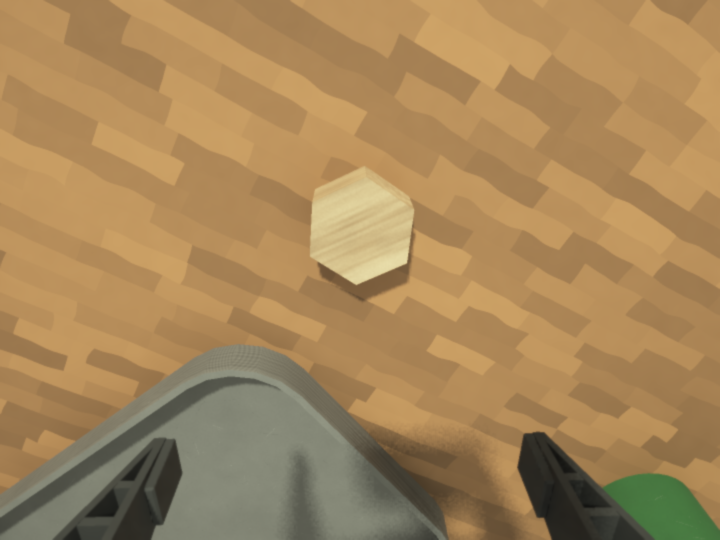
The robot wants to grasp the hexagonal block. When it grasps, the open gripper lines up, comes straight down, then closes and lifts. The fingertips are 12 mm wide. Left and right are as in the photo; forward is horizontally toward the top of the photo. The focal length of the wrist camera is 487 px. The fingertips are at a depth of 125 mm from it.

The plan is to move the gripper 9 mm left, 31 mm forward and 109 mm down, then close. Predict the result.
It's held firmly, and lifts cleanly.

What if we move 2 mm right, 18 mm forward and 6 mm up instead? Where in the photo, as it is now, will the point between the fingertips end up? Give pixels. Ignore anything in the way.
[357, 415]

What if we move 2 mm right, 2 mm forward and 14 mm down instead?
[359, 409]
